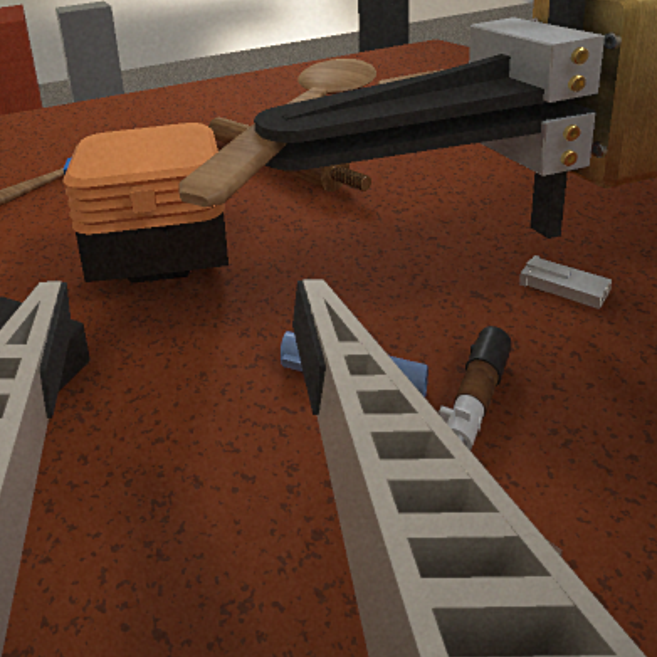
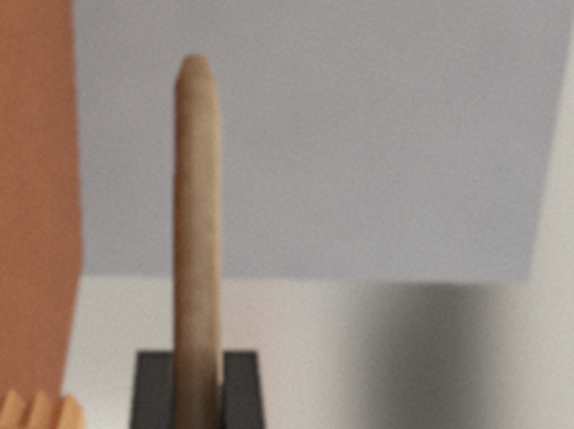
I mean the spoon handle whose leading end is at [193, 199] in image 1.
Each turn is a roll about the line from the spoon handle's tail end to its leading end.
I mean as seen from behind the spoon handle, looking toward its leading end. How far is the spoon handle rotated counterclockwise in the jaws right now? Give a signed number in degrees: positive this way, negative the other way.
+4
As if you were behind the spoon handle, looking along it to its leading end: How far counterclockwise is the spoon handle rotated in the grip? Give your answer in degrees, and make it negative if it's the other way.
+4
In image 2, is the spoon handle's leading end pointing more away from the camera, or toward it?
Away
